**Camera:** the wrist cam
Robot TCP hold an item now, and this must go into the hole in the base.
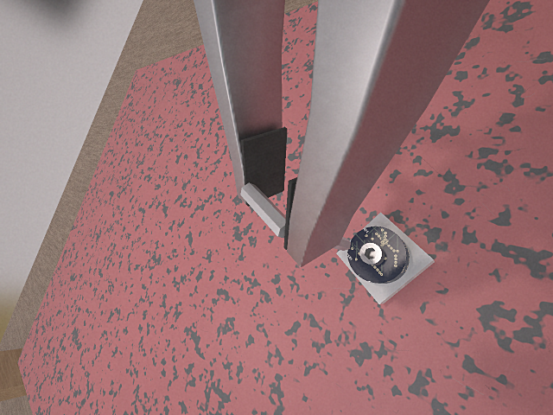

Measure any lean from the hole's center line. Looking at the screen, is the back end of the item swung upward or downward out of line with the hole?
downward
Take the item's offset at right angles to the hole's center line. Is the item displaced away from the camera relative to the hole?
Yes
